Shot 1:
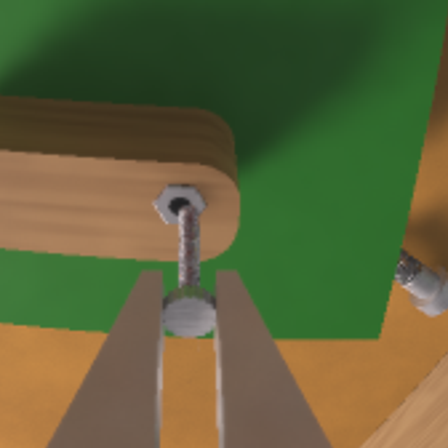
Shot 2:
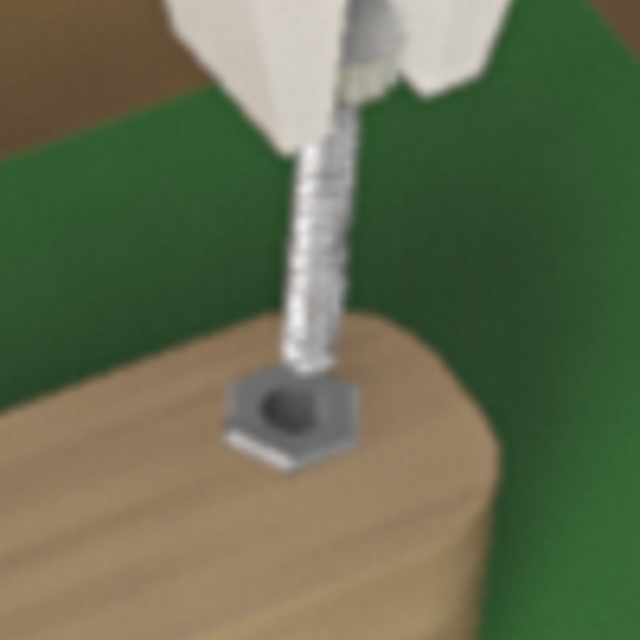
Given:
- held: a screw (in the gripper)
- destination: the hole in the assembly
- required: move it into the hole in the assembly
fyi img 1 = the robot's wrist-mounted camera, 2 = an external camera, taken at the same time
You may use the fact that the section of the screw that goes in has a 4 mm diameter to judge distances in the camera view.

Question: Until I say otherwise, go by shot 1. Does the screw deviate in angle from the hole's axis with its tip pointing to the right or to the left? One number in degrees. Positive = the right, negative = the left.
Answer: 0
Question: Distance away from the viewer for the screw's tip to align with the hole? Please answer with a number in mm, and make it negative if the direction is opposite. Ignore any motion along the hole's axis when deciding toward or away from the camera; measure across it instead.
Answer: +1
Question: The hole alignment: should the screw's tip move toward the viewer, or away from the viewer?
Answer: away
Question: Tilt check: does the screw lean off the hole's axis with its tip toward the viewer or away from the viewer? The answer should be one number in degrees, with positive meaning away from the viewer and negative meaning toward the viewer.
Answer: 0
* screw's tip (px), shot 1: [189, 211]
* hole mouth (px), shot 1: [180, 206]
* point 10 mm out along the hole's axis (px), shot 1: [179, 233]
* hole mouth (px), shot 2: [292, 409]
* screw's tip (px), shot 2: [309, 355]
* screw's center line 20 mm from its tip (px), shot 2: [325, 160]
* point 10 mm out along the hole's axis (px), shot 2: [300, 315]
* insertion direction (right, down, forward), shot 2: [-0.01, 0.62, 0.78]
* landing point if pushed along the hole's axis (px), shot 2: [306, 390]
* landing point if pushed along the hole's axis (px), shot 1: [189, 201]
